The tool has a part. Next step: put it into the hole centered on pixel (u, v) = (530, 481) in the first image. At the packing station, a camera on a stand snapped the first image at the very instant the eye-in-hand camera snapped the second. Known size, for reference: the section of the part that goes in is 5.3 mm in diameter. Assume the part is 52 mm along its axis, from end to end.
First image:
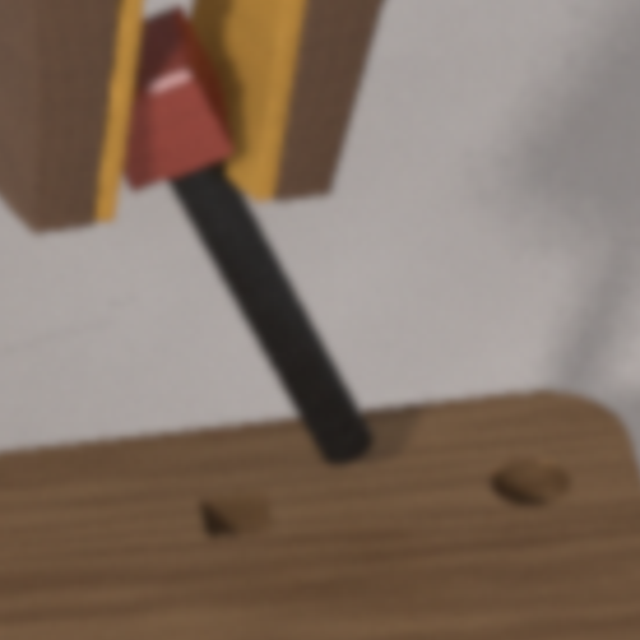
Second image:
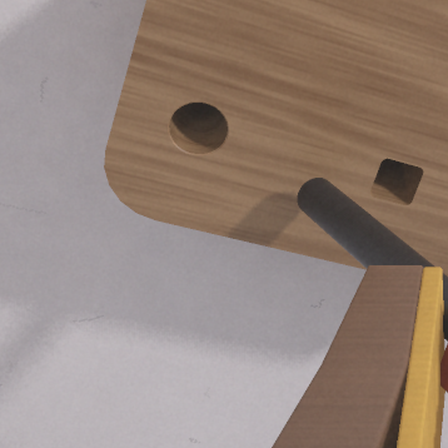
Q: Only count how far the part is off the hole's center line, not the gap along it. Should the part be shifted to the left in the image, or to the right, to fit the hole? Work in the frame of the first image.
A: It should be shifted to the right.
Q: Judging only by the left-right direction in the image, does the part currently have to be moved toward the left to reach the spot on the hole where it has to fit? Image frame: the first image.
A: No
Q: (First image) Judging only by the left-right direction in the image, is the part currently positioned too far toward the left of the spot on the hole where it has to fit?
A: Yes
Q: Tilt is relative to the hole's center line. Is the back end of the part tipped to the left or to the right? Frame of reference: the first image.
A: left
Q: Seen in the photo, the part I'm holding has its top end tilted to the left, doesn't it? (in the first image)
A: Yes
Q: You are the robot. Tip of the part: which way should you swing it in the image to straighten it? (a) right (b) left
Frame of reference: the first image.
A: b
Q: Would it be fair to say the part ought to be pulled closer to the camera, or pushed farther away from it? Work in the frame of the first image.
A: pulled
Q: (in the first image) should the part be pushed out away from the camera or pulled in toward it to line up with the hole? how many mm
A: pulled in toward the camera, 1.0 mm
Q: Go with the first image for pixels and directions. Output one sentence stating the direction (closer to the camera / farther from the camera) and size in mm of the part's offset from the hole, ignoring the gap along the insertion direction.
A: The part is 1.0 mm farther from the camera.
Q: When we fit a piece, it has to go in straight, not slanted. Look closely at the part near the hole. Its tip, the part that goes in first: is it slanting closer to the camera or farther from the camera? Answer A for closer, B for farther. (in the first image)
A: B
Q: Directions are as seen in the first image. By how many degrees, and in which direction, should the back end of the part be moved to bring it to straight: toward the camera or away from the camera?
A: 12.9°, away from the camera
